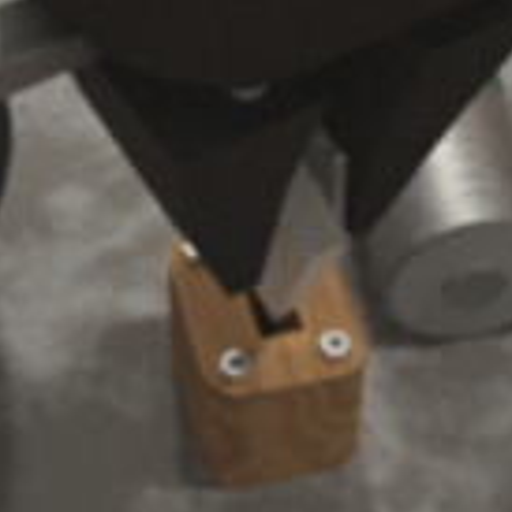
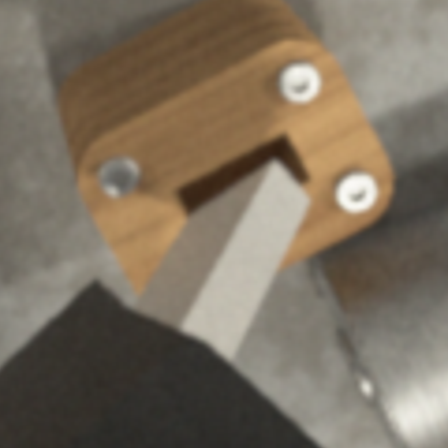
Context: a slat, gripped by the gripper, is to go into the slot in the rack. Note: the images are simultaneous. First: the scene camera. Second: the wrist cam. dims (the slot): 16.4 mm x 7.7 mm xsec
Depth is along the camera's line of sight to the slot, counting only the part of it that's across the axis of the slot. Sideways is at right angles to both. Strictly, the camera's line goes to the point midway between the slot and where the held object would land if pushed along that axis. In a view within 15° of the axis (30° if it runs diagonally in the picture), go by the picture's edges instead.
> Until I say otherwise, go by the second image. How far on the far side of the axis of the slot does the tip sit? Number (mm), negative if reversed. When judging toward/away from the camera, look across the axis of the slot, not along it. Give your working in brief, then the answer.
The second image: tip at (248,207), slot at (242,185)
The first image: tip at (267,271), slot at (269,296)
Let g be the gap along the axis, d the offset away from the second image's camera, and s the offset to the right in the second image
s ≈ -0.5 mm
In the second image it looks 2.6 mm out along the axis: 0.44 g + 0.9 d = 2.6
In the first image it looks 4.1 mm out along the axis: 0.62 g + 0.22 d + 0.75 s = 4.1
Solving: g = 7.5 mm, d = -0.8 mm
Final answer: -0.8

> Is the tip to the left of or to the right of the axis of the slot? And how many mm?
0.5 mm left

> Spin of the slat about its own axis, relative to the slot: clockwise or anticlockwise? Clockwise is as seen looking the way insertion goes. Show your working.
Across its tip, its midline runs from (231,187) to (266,226)
Matched to the slot, that would run from (237,185) to (260,229)
So it's rolled about 17° anticlockwise
Final answer: Anticlockwise

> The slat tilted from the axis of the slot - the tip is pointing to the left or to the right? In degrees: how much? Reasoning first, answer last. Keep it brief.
Tip at (248,207)
20 mm back along its center line: (195,302)
If it were straight, that would be at (289,283)
The difference has a component of 93.0 px to the left
At about 9.17 px/mm, that's 93.0 / 9.17 = 10.1 mm
Its tail end leans asin(10.1 / 20) = 30° that way, so its tip points to the right
Final answer: 30 deg right
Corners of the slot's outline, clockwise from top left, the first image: (235,264), (278,256), (305,330), (260,339)
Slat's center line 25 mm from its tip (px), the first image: (278,247)
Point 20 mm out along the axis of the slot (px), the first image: (271,219)
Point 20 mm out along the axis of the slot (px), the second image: (280,255)
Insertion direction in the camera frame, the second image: [-0.06, -0.22, 0.97]
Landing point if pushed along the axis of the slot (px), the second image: (235,183)
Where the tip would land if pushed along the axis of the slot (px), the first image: (266,299)
